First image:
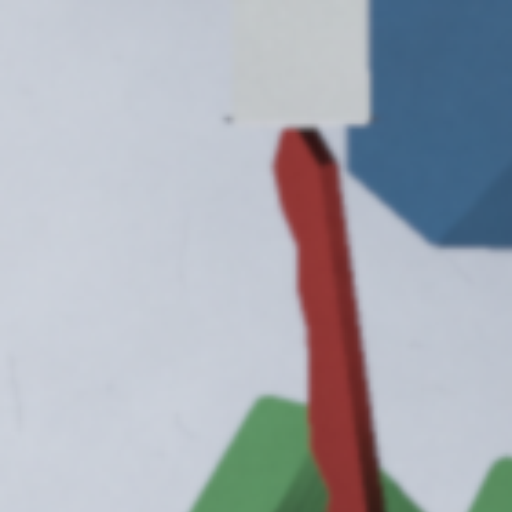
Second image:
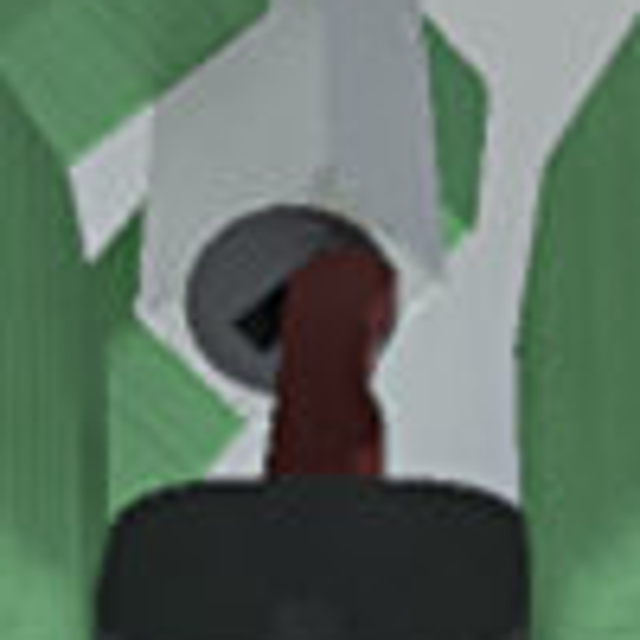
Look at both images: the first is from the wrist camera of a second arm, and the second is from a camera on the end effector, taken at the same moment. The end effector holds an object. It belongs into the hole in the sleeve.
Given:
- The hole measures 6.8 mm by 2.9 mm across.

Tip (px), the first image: (298, 126)
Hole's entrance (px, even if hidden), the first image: (300, 118)
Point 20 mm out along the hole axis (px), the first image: (302, 382)
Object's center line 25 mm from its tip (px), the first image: (341, 441)
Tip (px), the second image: (349, 267)
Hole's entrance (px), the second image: (292, 302)
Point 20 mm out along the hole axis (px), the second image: (293, 488)
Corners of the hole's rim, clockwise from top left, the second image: (229, 322), (320, 248), (355, 283), (263, 356)
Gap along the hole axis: 0.9 mm
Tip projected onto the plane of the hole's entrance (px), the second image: (349, 260)
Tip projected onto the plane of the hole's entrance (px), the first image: (298, 114)
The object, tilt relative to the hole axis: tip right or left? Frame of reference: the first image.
Left
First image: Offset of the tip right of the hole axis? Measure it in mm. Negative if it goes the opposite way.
-0.2
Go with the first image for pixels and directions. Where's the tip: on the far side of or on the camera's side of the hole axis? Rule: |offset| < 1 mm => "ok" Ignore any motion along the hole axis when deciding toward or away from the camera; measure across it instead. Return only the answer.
Far side
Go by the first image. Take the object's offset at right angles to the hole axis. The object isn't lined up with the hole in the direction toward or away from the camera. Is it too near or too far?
Too far
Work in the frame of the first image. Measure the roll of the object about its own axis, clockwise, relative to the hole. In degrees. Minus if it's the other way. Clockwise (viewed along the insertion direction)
41
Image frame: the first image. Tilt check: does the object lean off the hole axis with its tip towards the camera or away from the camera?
Towards
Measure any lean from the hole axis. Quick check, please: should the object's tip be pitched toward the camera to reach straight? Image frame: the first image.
No
